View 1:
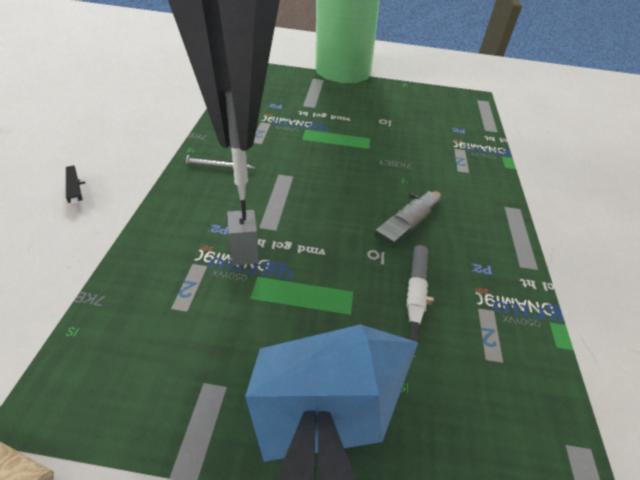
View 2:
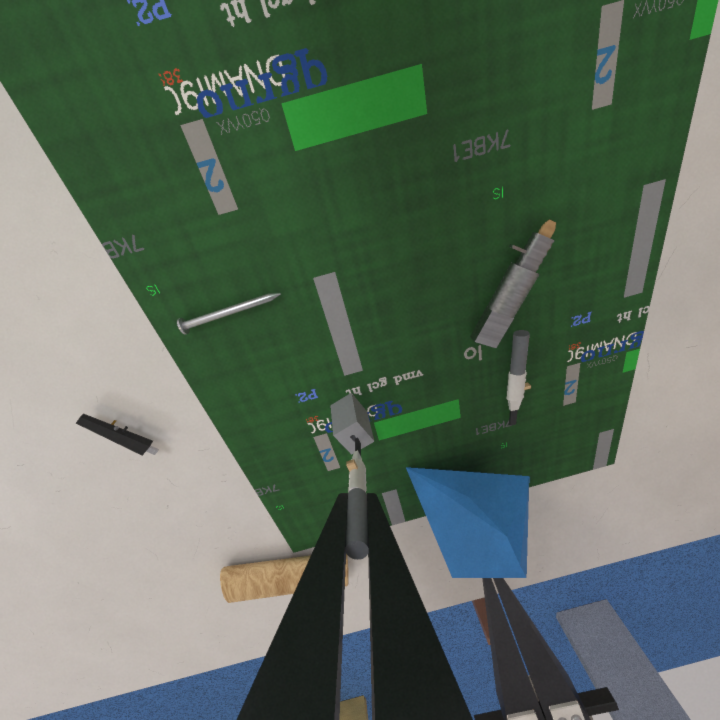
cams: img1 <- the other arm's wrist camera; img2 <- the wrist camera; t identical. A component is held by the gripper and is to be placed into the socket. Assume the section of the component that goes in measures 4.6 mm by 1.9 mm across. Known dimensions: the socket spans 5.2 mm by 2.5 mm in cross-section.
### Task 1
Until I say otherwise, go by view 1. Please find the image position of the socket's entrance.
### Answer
(241, 221)

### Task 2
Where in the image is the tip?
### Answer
(244, 218)

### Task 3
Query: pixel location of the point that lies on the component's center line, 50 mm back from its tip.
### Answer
(236, 128)

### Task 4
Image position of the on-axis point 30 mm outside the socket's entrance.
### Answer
(238, 177)

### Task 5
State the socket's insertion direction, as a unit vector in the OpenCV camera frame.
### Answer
[-0.07, 0.70, 0.71]

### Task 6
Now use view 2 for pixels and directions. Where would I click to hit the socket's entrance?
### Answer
(354, 438)

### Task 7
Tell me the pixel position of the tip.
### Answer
(358, 441)

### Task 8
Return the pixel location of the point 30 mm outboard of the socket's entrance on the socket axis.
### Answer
(361, 484)

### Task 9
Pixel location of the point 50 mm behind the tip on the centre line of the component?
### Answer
(357, 512)

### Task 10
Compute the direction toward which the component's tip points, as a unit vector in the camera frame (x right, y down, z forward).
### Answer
[0.00, -0.31, 0.95]

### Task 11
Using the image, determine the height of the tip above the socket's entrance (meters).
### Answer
0.0024 m

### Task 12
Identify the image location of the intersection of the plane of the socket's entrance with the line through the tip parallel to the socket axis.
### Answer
(357, 438)

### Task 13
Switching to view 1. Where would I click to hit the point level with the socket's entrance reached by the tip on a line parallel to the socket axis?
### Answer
(244, 222)

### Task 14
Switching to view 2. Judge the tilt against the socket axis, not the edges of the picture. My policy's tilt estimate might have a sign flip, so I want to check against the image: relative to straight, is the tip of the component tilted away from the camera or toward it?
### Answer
The tip is tilted away from the camera.

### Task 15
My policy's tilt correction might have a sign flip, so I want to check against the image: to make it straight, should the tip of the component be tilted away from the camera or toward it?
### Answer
The tip should be tilted toward the camera.

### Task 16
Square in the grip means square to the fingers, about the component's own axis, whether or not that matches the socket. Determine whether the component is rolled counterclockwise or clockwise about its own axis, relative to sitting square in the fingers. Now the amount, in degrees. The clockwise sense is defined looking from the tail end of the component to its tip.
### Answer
Unclear from this view: probably between 10° counterclockwise and 46° counterclockwise. I'd look again from closer, or from another side.

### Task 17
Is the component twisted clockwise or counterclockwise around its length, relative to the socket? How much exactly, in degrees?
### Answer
Unclear from this view: somewhere between 30° clockwise and 7° counterclockwise. A closer look or another angle would help.

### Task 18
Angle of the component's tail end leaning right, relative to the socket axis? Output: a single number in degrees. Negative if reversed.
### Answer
-6
